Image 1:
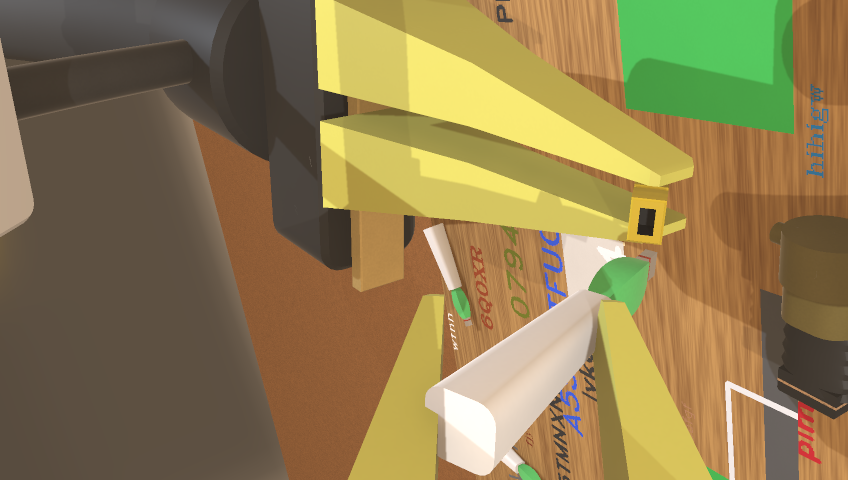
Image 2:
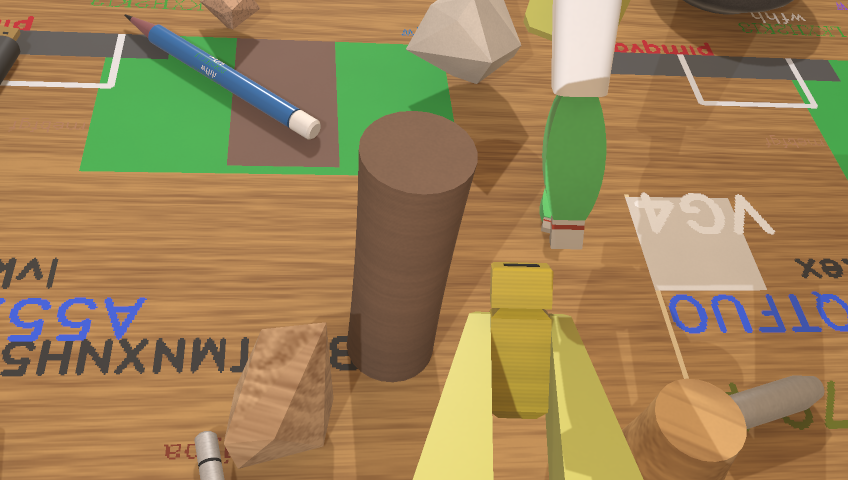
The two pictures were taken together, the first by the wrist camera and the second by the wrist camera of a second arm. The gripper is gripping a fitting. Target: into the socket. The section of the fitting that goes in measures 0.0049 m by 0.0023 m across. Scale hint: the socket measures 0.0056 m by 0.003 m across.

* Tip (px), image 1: [650, 261]
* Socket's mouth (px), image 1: [646, 222]
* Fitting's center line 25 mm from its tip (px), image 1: [593, 312]
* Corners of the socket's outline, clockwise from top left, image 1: [640, 207], [656, 209], [652, 236], [636, 234]
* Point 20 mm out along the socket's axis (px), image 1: [639, 265]
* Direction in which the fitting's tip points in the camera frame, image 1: [0.58, -0.32, 0.74]
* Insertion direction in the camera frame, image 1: [0.29, -0.39, 0.88]
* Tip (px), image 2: [565, 246]
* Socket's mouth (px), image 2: [521, 265]
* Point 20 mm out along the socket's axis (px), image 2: [525, 135]
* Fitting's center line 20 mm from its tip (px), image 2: [576, 123]
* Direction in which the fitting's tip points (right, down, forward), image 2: [-0.01, 0.90, 0.44]
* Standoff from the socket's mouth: 3.0 mm
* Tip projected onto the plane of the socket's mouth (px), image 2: [564, 264]
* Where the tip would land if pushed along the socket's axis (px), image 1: [651, 255]
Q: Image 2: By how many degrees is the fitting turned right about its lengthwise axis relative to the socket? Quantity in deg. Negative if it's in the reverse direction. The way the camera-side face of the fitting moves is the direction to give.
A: 0
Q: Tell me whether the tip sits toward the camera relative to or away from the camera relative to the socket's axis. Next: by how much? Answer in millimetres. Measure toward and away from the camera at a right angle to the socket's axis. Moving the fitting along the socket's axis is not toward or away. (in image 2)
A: 2.4 mm away
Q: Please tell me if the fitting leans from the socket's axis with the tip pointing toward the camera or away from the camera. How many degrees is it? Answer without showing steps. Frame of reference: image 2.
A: 19° away
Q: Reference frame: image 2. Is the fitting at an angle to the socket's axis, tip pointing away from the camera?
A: Yes
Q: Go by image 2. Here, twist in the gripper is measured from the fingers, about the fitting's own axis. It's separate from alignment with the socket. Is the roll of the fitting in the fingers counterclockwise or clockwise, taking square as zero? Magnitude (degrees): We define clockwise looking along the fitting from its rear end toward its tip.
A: 0°
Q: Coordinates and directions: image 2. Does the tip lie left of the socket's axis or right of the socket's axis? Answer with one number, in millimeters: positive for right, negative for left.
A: 6.7
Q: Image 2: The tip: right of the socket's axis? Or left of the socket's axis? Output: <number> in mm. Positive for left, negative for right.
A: -6.7
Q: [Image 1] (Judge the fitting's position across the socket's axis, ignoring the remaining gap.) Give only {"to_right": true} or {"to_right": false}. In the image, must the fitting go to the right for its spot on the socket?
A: {"to_right": false}
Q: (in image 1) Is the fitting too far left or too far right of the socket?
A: right
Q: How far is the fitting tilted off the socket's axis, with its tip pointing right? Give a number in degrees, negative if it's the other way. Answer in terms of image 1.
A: 19
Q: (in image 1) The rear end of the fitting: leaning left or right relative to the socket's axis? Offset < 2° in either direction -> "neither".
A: Left
